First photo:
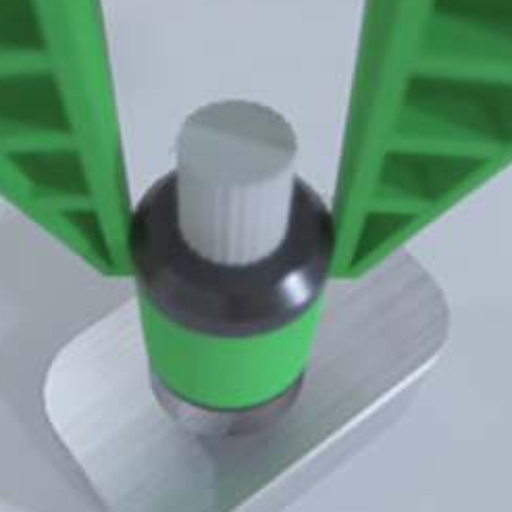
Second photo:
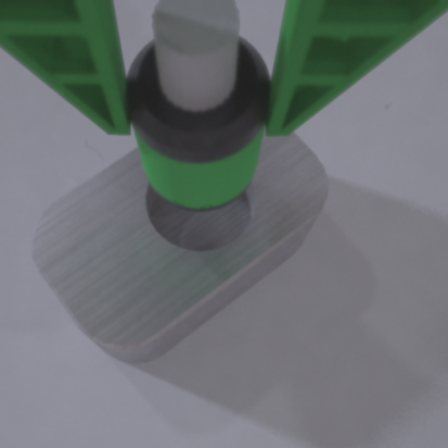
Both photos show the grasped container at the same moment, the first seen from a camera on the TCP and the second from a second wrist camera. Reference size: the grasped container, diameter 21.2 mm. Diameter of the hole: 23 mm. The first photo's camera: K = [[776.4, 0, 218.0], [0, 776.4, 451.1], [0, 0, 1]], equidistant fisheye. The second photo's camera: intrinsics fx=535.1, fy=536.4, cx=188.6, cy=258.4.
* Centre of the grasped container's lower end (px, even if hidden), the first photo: (227, 343)
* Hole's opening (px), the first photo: (226, 362)
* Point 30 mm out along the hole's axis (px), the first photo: (225, 251)
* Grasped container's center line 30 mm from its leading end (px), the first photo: (233, 203)
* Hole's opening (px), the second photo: (200, 199)
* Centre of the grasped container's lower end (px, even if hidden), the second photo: (200, 163)
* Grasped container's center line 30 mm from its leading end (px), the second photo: (197, 65)
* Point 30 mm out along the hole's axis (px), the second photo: (202, 120)
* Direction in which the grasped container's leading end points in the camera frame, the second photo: [0.03, 0.27, 0.96]
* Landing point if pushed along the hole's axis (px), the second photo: (199, 188)
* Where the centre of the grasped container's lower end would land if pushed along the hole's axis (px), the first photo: (227, 377)
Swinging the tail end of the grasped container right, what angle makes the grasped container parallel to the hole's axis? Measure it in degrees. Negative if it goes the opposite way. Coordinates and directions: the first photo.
-1
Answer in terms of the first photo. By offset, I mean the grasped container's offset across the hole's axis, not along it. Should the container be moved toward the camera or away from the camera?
away from the camera
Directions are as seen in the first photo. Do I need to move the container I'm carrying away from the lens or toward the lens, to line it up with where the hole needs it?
I need to move it away from the lens.
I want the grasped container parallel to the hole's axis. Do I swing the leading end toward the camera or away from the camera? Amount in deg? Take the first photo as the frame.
Away, 2°
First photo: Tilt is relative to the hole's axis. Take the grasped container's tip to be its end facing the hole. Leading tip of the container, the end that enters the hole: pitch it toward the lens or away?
Away
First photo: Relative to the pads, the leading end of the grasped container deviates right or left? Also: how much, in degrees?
Left, 1°
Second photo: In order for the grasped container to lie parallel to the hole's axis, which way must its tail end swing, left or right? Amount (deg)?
Right, 1°
